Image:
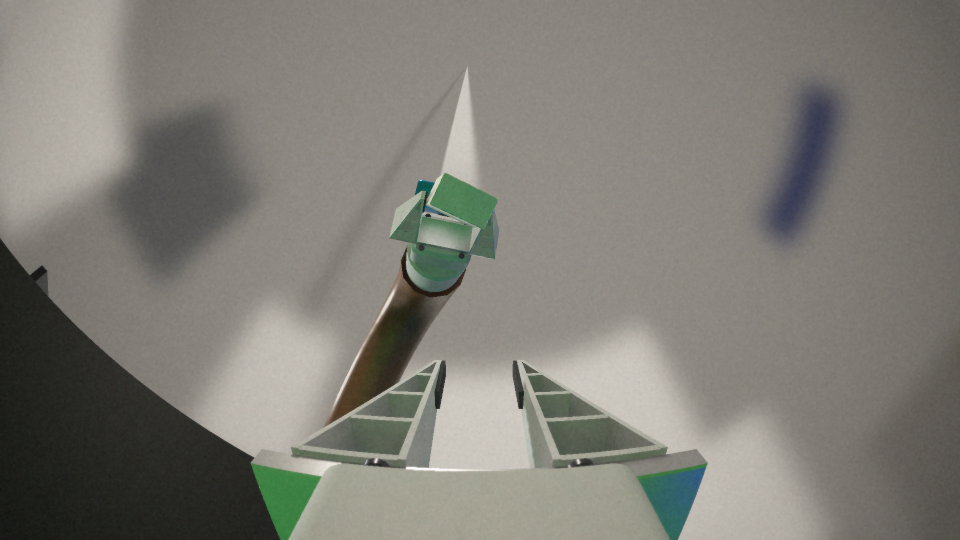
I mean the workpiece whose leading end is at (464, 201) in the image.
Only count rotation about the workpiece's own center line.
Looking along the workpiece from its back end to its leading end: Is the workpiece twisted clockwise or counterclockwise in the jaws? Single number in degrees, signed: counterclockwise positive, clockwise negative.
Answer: 13.1
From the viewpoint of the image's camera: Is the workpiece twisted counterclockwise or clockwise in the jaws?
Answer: clockwise
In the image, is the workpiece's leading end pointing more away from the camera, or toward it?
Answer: toward
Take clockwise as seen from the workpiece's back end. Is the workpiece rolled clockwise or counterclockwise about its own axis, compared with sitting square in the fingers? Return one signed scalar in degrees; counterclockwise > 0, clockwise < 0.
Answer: 13.1
